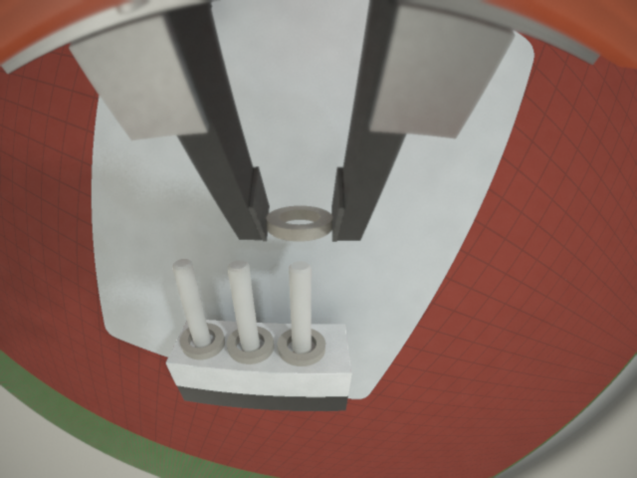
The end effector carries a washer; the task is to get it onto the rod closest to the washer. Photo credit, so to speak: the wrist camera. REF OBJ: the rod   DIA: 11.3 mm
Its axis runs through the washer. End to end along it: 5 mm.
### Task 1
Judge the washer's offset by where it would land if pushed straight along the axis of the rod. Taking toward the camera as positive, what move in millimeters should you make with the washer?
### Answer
-5.8 mm

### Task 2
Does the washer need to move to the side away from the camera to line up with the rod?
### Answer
Yes

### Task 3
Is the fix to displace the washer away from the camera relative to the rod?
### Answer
Yes
